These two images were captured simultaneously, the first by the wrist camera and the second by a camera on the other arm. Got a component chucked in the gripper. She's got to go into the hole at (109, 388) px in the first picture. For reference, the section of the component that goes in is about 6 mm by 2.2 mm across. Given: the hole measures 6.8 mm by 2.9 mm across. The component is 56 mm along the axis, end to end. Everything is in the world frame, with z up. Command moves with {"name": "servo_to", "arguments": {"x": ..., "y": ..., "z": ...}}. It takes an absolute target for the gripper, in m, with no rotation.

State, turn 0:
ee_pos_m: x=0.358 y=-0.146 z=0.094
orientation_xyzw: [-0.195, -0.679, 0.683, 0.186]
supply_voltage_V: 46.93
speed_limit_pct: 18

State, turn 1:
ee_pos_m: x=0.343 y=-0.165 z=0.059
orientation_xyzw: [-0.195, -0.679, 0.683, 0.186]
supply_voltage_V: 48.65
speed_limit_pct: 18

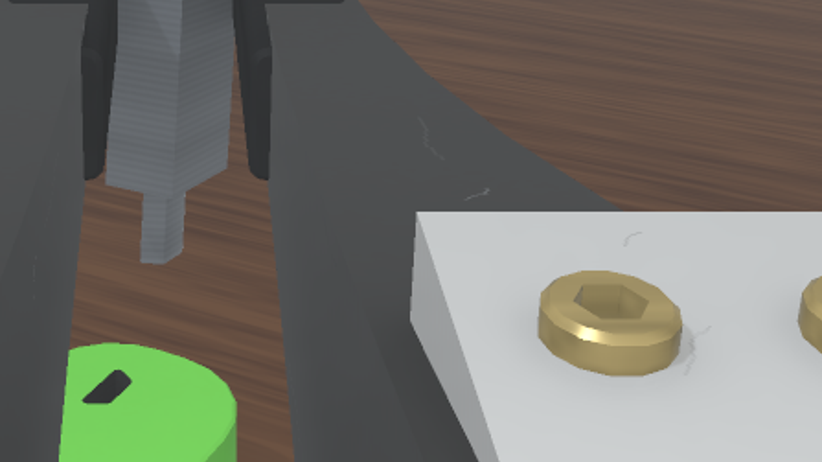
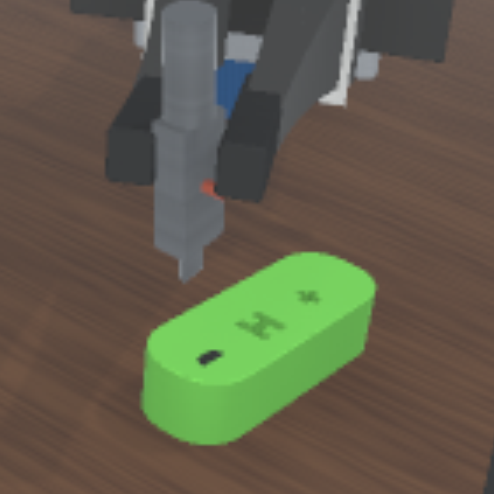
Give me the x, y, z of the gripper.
x=0.343 y=-0.165 z=0.059

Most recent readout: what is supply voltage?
48.65 V

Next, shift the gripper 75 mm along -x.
{"name": "servo_to", "arguments": {"x": 0.268, "y": -0.165, "z": 0.059}}

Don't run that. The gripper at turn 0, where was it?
x=0.358 y=-0.146 z=0.094
